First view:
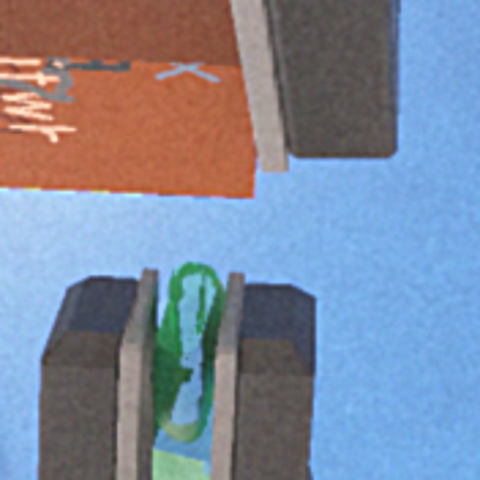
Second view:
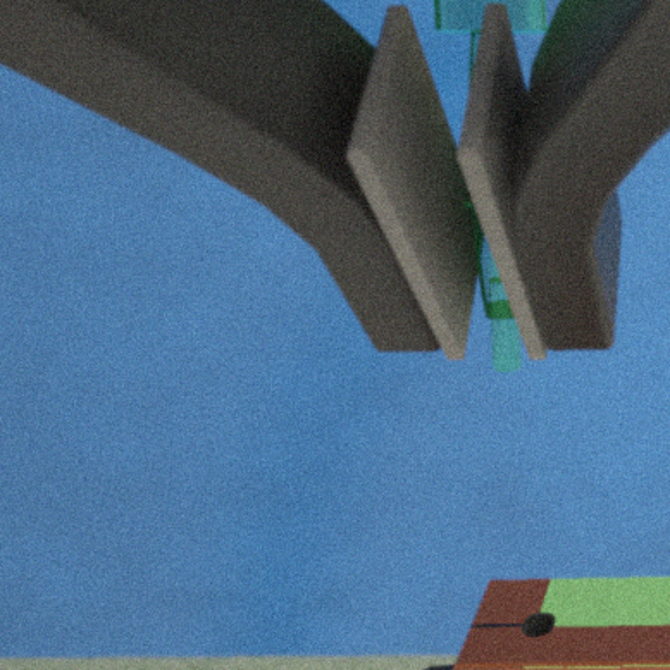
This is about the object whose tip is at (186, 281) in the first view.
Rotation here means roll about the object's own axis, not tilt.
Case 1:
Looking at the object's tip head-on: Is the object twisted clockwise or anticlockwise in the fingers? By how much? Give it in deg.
Clockwise, 12 deg
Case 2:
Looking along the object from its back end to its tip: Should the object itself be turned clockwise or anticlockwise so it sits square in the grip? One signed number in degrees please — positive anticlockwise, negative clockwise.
-12
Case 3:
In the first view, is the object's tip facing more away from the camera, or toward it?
Toward
